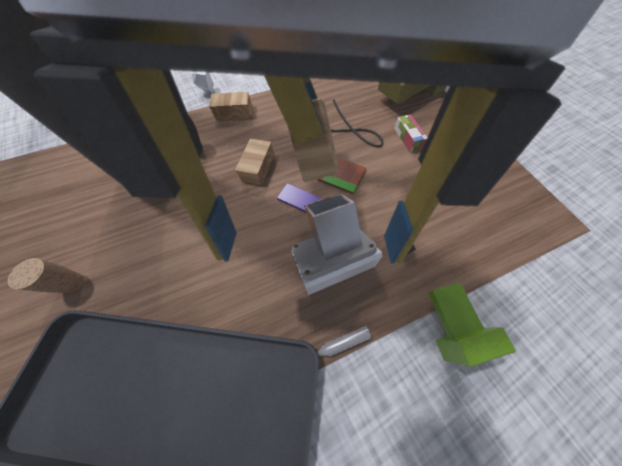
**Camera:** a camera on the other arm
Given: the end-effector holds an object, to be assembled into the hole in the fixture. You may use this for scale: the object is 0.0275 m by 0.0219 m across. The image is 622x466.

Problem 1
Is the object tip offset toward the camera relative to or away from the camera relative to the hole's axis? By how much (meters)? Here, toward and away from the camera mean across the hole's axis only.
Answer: Can't tell exactly from this view: probably between 0.0020 m toward and 0.0090 m away. A closer look or another angle would help.

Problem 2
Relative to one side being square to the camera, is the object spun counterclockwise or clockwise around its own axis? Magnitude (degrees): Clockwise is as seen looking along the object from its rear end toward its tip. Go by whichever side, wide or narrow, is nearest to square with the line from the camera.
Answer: clockwise, 11°

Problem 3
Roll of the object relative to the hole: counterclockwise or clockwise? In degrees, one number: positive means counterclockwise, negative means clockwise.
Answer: -26

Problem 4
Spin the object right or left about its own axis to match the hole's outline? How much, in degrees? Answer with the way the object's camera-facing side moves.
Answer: right, 26°

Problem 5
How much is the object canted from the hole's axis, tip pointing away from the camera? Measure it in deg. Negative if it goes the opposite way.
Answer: -5
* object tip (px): [321, 175]
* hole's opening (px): [327, 203]
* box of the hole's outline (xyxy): [307, 194, 349, 214]
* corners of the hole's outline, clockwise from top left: [307, 205], [338, 194], [349, 202], [315, 214]
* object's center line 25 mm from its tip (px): [314, 144]
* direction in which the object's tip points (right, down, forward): [0.24, 0.89, 0.39]
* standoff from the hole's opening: 0.0251 m
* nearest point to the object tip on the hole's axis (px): [321, 176]
